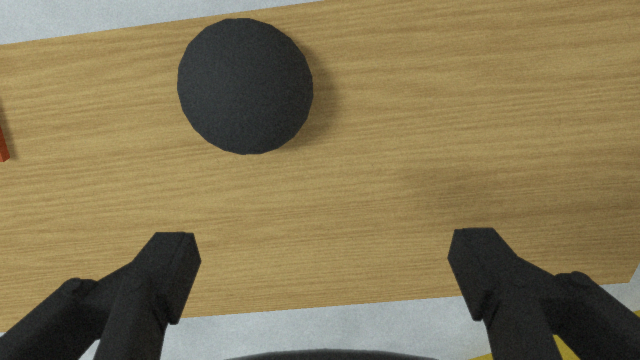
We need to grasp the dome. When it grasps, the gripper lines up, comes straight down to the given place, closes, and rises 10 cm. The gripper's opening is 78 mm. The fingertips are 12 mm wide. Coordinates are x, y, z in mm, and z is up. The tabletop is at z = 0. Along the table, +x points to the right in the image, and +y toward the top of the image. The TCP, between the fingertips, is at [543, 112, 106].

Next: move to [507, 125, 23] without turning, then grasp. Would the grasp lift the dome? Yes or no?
No
